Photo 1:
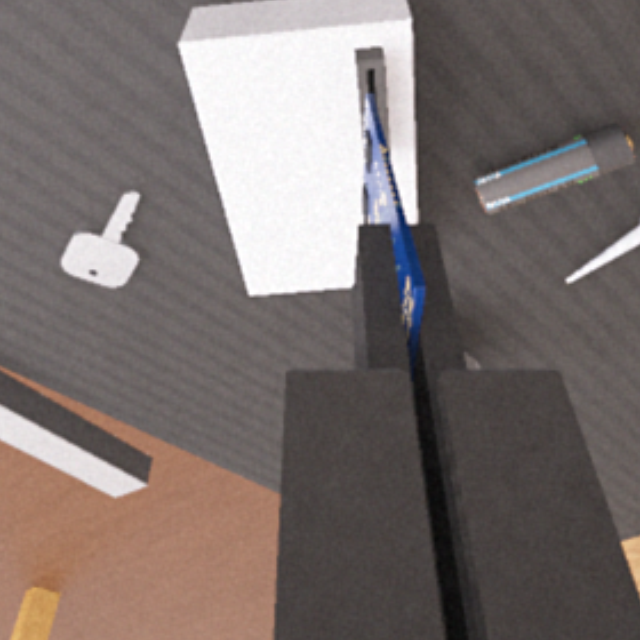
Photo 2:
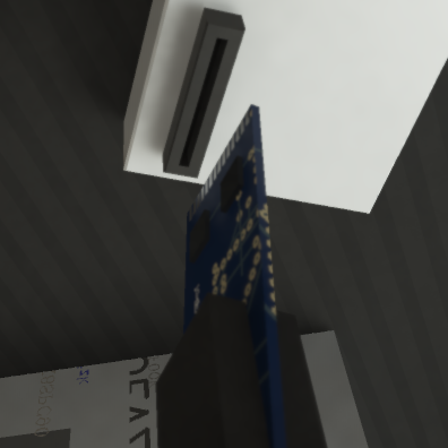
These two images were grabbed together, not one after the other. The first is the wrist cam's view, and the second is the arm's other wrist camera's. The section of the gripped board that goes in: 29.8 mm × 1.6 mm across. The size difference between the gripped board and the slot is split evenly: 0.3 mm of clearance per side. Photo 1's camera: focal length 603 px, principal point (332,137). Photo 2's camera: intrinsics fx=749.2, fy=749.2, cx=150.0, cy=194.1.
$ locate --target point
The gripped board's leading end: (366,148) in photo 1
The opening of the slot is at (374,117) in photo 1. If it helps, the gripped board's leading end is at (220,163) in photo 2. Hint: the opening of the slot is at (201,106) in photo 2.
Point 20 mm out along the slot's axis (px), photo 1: (380,164)
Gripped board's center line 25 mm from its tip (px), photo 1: (378,206)
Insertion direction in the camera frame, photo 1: [-0.02, -0.59, 0.81]
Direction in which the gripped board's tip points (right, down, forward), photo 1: [-0.05, -0.47, 0.88]
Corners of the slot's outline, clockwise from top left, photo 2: (216,37), (228,39), (188,167), (178,165)
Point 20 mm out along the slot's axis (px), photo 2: (210,160)
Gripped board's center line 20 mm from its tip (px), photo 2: (221,240)
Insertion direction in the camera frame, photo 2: [-0.02, -0.59, 0.81]
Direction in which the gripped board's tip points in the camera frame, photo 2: [0.06, -0.69, 0.72]
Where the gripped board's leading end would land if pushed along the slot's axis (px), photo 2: (213,119)
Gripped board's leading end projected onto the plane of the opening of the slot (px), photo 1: (362,111)

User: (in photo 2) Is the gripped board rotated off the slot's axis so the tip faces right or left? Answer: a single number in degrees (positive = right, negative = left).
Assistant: 6

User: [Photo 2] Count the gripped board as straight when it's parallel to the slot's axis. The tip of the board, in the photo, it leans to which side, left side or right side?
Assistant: right

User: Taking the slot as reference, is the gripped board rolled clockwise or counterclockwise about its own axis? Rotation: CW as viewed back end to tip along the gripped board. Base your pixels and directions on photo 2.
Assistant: Clockwise

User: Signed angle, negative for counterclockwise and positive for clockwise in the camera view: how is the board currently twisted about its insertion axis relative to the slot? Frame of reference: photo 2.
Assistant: 8°

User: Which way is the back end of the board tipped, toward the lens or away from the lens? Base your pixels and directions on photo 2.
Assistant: Away from the lens

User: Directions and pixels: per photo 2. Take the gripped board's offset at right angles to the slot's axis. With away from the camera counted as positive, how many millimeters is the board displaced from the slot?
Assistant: 3 mm

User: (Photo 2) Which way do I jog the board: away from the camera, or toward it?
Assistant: toward
